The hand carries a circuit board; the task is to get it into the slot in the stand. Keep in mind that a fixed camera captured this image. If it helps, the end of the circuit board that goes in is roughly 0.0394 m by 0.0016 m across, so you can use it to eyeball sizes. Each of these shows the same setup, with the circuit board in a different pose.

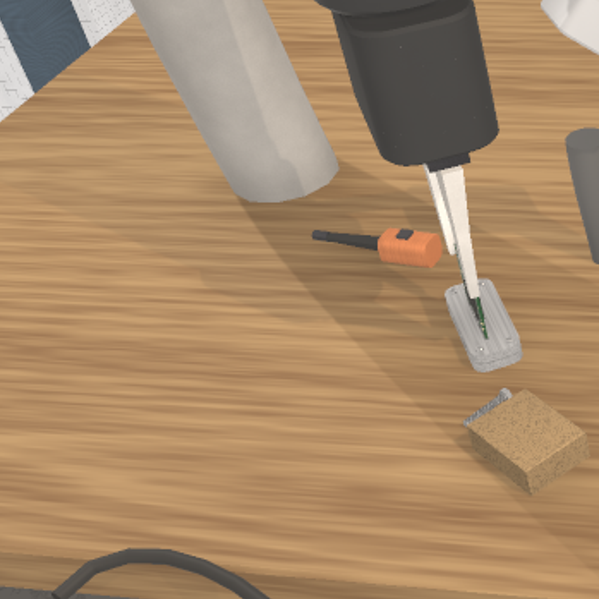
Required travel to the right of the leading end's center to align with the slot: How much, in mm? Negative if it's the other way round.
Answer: 0
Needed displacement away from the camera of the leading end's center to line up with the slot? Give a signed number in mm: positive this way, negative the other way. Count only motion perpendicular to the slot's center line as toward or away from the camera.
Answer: 0
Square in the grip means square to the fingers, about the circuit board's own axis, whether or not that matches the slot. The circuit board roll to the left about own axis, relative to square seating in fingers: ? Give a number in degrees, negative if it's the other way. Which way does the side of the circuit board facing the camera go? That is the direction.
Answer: 0
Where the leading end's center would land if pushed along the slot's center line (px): (477, 318)
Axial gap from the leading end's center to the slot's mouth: 0 mm

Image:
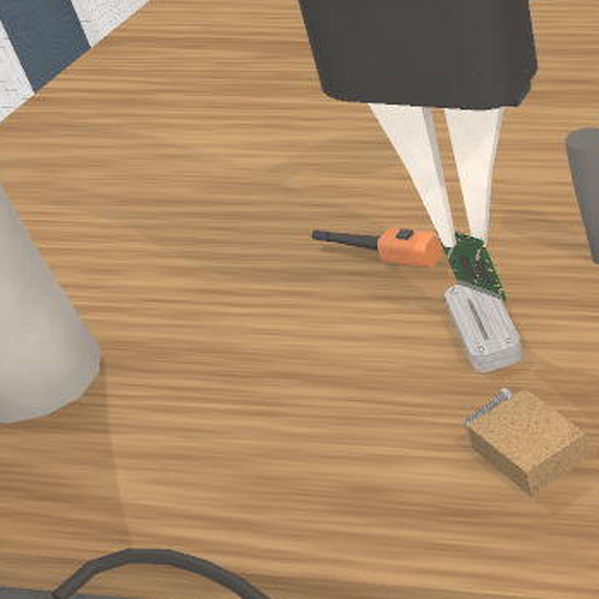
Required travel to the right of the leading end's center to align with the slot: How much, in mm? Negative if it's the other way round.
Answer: -6
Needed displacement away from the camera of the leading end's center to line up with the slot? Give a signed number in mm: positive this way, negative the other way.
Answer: 0
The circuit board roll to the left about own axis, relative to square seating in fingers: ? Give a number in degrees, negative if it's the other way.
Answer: 28
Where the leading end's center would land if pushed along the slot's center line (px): (488, 316)
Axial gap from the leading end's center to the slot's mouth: 16 mm

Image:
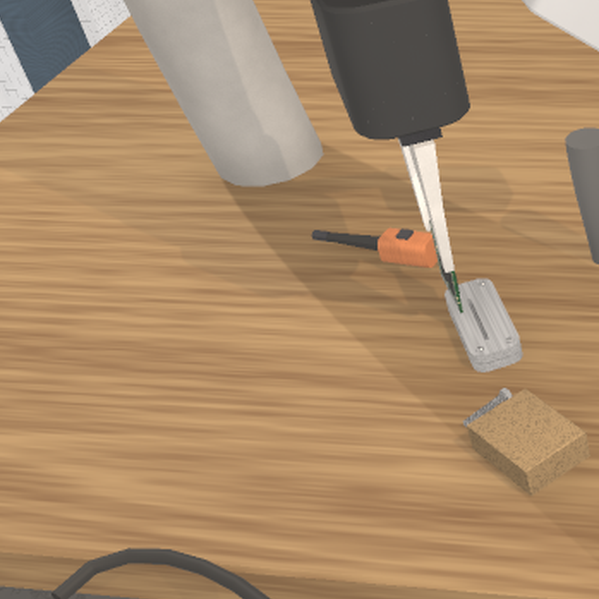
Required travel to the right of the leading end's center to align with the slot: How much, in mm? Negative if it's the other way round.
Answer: 10
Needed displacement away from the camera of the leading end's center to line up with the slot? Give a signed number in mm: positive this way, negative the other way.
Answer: -25
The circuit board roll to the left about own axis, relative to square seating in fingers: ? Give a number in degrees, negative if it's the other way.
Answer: -2
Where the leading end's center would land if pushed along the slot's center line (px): (452, 297)
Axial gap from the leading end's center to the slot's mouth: 2 mm

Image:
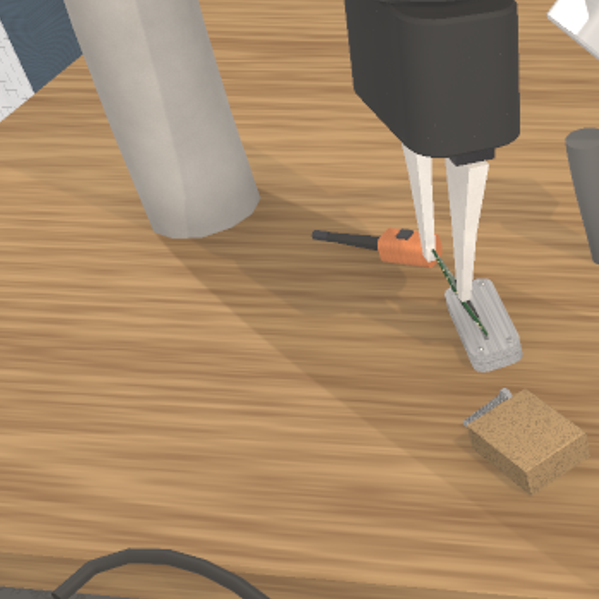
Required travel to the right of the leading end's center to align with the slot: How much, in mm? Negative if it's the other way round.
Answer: 0
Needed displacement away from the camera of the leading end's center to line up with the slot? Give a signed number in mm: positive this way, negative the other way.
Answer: 0
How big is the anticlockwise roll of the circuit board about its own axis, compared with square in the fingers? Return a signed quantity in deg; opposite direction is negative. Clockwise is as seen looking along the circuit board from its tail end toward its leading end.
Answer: -7
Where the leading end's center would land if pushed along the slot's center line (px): (477, 318)
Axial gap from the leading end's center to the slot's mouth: 2 mm
